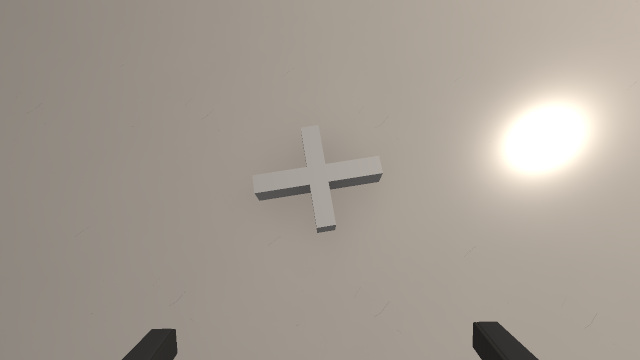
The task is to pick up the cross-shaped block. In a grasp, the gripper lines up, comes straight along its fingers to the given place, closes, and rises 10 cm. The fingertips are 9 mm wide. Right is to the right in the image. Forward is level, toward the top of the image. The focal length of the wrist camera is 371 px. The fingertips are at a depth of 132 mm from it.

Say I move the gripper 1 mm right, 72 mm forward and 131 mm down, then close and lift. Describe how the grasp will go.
It's held firmly, and lifts cleanly.

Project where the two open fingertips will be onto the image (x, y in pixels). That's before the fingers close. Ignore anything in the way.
[254, 216] and [394, 213]

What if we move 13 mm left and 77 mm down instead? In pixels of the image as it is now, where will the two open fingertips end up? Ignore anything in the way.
[205, 324] and [395, 320]

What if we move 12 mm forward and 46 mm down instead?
[215, 302] and [432, 297]

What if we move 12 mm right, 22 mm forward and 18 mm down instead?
[228, 279] and [479, 273]
